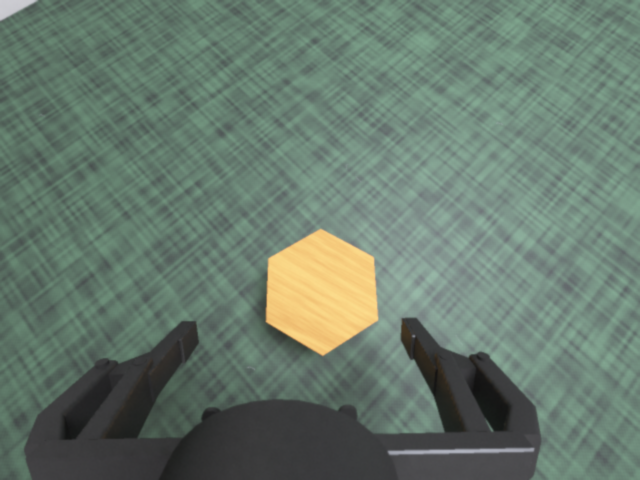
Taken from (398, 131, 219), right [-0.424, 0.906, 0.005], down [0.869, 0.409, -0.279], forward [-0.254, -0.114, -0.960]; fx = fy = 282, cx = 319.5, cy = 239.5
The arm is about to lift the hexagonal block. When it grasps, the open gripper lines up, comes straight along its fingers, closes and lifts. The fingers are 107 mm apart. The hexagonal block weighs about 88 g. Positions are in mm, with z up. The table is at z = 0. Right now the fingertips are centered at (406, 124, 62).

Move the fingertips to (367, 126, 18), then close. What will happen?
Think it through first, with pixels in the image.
Open fingertips: (255, 279) and (405, 277)
Their height above the table: 18 mm
Way in: clear.
The fingers overlap it by 22 mm from their tips.
Width at the pads: 70 mm
Once gripped, the pads press on it head-on.
Weight: about 88 g
Center of mass: (321, 291)
The pads can hold that.
Answer: It's held firmly, and lifts cleanly.
